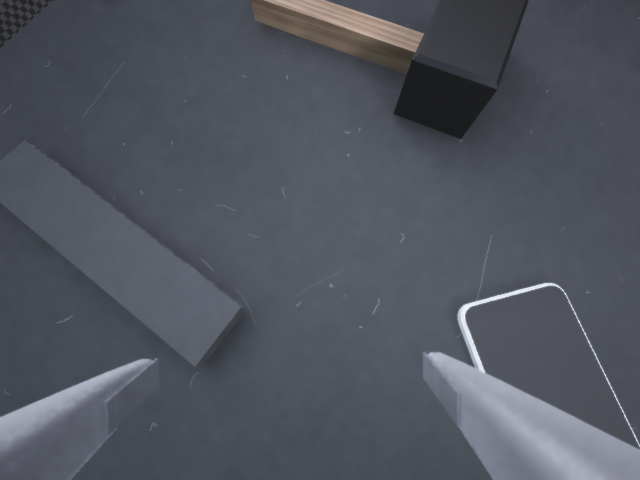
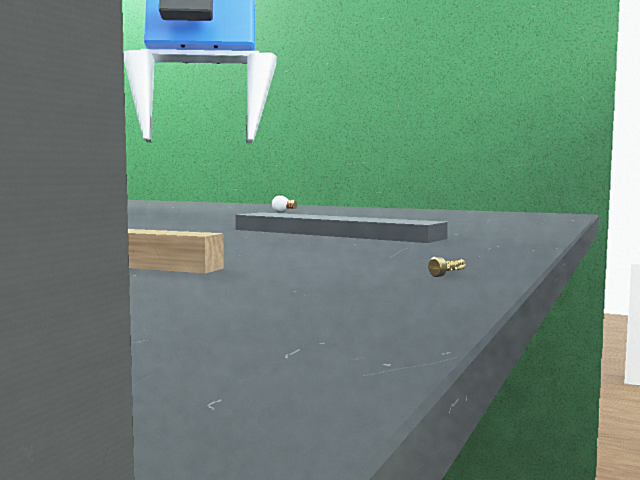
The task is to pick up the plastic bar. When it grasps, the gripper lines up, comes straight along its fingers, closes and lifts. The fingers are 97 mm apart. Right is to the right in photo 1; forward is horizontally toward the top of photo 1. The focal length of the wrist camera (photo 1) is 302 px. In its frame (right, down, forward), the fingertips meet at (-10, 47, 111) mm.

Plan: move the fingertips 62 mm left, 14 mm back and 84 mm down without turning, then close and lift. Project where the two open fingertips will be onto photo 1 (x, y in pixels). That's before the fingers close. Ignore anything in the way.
(122, 379) and (279, 376)

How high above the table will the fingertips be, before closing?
5 mm

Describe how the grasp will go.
The fingers miss it, and close on air.

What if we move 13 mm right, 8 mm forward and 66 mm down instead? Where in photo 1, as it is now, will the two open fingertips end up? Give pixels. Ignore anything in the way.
(240, 342) and (406, 338)

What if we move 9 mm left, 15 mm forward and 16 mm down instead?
(162, 329) and (386, 324)

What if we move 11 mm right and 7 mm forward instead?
(190, 351) and (449, 345)

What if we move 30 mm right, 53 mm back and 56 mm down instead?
(261, 474) and (457, 469)

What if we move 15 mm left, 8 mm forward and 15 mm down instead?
(143, 345) and (372, 340)

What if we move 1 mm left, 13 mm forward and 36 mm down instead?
(198, 332) and (394, 328)

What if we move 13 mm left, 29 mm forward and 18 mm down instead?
(159, 296) and (374, 291)

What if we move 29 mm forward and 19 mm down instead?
(190, 296) and (402, 292)
